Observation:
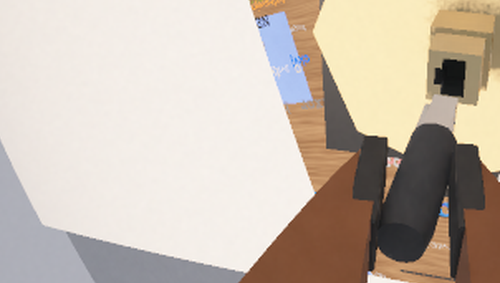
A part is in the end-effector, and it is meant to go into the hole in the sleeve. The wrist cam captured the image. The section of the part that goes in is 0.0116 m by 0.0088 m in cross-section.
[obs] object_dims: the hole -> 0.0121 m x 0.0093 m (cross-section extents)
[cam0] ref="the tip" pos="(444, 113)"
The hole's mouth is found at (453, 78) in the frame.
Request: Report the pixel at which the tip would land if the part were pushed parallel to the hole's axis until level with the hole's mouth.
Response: (452, 86)
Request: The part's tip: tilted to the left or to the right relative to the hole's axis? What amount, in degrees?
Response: Right, 0.8 degrees
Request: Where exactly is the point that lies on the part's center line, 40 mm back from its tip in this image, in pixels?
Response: (411, 210)
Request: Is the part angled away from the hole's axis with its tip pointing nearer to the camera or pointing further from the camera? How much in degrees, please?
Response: Nearer, 5.1 degrees
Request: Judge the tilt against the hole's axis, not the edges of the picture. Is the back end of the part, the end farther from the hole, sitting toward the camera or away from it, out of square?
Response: Away from it
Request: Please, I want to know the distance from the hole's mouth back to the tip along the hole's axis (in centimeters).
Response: 1.8 cm
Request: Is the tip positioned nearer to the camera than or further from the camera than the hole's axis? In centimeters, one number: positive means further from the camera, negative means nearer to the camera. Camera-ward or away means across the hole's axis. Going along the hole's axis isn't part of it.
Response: +0.3
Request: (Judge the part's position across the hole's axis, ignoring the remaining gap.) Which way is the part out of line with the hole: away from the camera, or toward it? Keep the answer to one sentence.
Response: It is out of line away from the camera.
